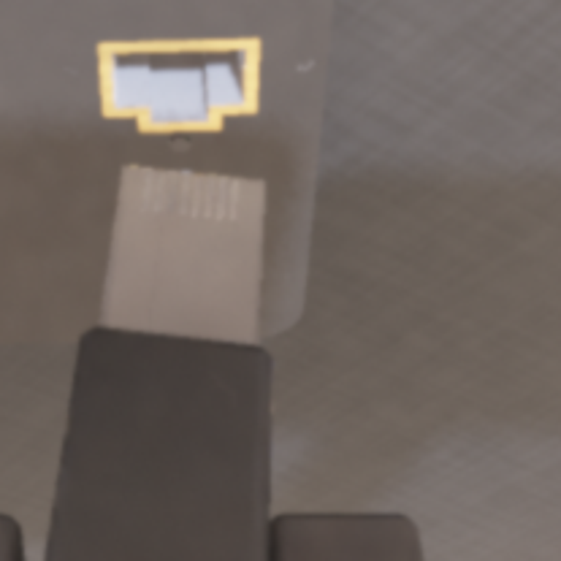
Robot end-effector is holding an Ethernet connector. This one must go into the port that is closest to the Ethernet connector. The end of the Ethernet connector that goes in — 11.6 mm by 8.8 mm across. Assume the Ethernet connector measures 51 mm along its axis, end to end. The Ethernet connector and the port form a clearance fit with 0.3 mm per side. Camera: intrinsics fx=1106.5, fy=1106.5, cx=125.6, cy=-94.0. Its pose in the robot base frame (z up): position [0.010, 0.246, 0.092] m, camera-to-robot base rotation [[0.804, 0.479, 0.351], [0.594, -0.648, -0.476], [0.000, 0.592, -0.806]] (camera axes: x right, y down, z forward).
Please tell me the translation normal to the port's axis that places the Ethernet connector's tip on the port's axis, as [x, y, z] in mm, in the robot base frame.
[-1.0, 0.3, 0.0]
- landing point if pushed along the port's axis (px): x=185, y=85
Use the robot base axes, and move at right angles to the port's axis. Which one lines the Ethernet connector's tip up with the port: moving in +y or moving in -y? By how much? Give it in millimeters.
+y, 0.3 mm
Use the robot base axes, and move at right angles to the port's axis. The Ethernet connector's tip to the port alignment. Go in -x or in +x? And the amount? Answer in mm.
-x, 1.0 mm
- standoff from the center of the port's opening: 12.5 mm
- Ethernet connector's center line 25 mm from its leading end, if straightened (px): x=210, y=498
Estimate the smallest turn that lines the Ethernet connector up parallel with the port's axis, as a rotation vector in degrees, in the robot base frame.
[-10, 2, 0]
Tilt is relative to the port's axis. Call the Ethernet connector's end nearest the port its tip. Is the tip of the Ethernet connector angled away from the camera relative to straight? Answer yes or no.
no
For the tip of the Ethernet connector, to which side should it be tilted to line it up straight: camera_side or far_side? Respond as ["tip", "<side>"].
["tip", "far_side"]
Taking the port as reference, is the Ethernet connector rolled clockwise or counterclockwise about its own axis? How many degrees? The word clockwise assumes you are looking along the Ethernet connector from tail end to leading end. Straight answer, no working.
clockwise, 2°
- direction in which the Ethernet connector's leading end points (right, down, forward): [0.13, -0.68, 0.72]
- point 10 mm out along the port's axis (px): x=183, y=163
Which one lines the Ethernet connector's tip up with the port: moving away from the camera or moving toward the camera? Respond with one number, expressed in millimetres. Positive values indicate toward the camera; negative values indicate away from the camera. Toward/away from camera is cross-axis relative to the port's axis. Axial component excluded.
0.9
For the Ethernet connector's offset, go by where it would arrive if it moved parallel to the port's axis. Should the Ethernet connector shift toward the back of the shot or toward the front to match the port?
Toward the front
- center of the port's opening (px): x=179, y=78
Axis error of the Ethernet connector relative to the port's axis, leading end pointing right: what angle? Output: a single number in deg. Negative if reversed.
8
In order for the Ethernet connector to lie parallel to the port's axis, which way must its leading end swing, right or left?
left
